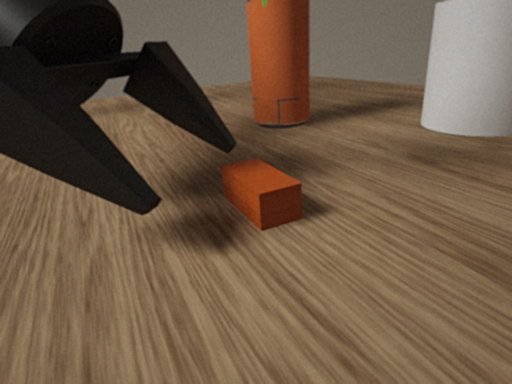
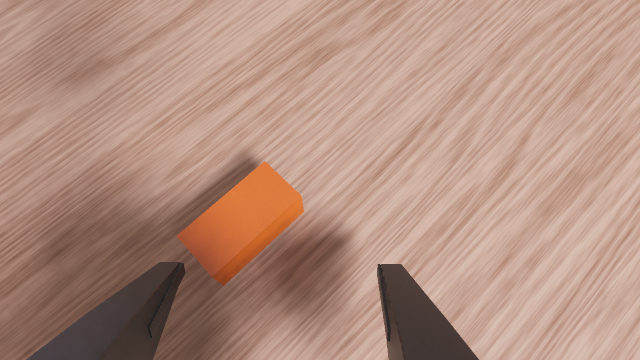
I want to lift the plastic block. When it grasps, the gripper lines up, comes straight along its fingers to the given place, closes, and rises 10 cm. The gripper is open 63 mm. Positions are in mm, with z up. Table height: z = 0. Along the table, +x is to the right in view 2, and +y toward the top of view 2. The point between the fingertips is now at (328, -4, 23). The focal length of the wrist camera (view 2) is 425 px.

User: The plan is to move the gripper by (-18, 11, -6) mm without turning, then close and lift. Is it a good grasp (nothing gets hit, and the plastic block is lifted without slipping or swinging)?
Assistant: No

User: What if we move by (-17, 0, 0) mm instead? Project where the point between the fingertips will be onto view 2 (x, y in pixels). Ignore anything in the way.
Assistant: (228, 268)

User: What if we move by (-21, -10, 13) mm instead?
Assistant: (200, 294)
